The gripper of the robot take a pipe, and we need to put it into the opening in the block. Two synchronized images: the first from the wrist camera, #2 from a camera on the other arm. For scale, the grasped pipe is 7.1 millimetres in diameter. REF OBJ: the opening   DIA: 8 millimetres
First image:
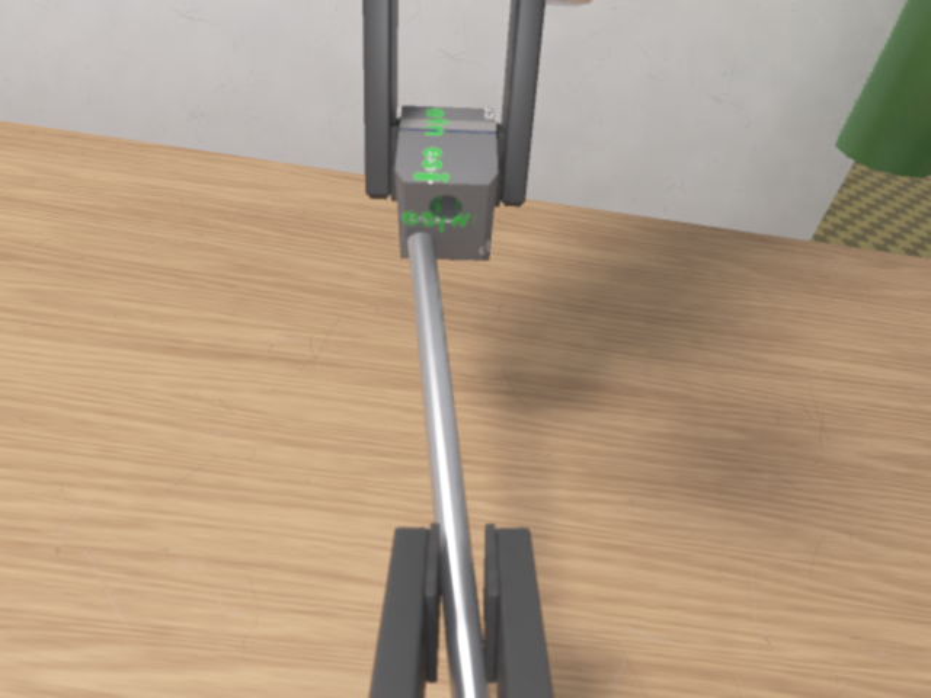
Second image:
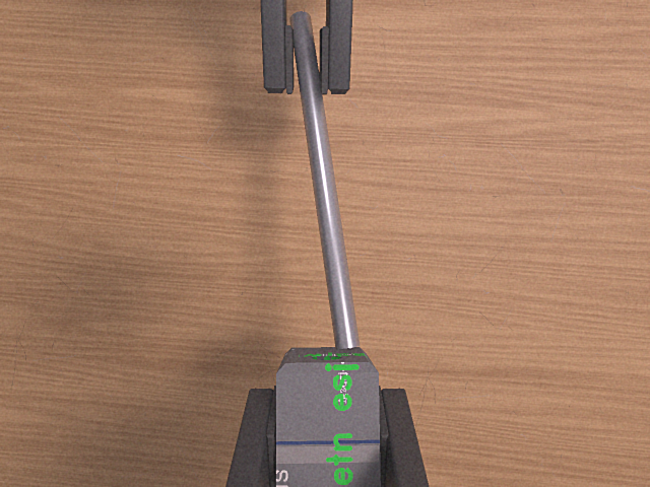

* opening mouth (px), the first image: [445, 208]
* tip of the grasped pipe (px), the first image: [421, 241]
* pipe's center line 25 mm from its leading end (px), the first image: [429, 322]
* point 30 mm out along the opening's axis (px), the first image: [443, 298]
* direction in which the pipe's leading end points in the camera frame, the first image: [-0.12, -0.87, 0.48]
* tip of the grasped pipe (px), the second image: [347, 347]
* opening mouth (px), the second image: [326, 357]
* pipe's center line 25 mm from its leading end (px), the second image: [335, 262]
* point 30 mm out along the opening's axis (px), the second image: [325, 242]
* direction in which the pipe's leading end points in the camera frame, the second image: [0.14, 0.97, -0.20]
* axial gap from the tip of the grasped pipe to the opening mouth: 1 mm
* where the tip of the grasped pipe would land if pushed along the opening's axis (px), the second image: [347, 350]
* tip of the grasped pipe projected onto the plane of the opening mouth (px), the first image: [421, 239]

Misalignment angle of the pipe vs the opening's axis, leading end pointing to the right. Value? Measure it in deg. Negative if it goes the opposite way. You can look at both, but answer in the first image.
-7

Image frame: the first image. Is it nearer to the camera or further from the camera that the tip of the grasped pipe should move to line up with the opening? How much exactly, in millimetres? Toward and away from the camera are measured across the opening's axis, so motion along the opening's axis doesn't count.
11 mm nearer

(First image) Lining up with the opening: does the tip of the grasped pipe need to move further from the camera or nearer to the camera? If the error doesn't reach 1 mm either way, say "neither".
nearer

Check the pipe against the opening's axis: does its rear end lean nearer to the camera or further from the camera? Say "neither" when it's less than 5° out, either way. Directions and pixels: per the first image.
further

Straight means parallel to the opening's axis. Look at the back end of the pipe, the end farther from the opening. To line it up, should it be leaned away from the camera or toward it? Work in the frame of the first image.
Toward it

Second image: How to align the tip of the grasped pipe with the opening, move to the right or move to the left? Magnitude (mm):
6 mm left

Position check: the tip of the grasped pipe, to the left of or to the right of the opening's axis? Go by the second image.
right
